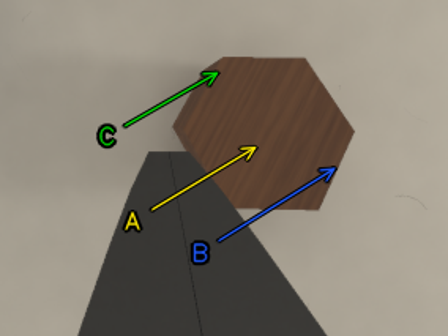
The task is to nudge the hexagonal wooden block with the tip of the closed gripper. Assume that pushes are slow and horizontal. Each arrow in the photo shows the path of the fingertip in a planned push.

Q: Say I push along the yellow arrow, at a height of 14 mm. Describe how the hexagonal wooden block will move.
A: It slides, and turns counterclockwise by about 30° (seen from above).
